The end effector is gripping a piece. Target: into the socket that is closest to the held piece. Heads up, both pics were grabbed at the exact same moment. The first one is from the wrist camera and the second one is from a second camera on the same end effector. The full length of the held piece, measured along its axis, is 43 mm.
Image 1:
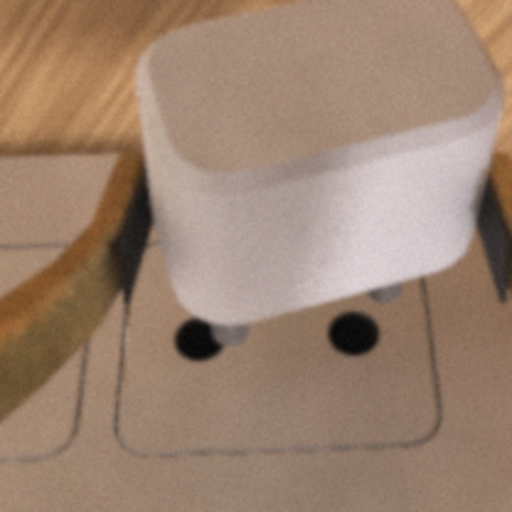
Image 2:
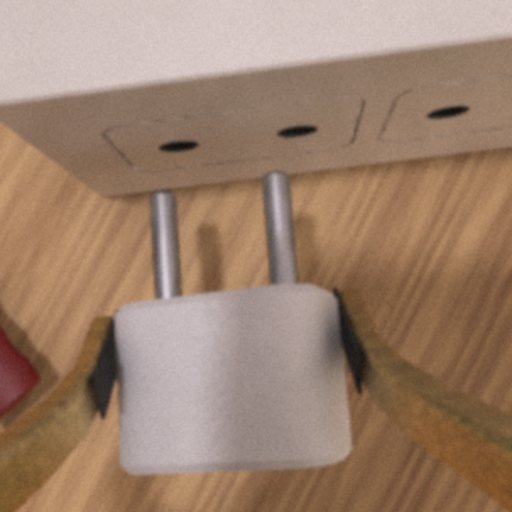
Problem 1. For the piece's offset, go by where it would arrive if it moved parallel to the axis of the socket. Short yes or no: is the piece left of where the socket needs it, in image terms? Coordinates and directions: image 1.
No

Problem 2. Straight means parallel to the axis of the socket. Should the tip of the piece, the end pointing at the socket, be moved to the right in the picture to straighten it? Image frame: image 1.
Yes

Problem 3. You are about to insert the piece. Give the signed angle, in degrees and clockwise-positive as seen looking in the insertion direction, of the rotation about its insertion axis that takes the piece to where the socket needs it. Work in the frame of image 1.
+16°

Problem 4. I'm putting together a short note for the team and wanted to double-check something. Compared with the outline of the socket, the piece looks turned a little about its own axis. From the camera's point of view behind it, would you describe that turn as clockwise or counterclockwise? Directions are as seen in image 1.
Counterclockwise

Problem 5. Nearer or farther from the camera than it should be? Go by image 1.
nearer

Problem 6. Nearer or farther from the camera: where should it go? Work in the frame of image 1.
farther

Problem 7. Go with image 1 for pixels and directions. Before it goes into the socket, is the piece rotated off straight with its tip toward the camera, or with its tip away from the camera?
It's rotated with its tip away from the camera.

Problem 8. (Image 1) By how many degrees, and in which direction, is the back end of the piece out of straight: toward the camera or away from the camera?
5°, toward the camera

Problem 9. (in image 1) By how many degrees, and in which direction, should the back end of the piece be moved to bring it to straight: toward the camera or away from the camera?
5°, away from the camera

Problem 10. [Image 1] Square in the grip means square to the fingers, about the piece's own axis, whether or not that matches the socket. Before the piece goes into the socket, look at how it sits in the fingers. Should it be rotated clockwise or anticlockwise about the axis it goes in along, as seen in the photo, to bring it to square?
It should be rotated clockwise.
